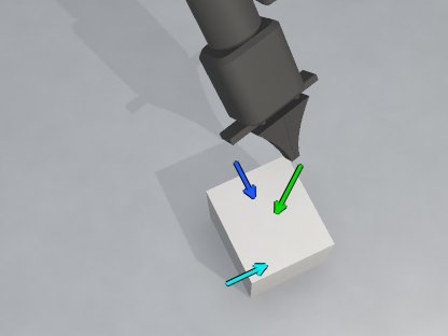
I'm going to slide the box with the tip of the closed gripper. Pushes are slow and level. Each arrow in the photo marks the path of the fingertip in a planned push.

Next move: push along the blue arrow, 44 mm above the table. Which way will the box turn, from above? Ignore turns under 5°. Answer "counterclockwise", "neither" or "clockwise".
neither
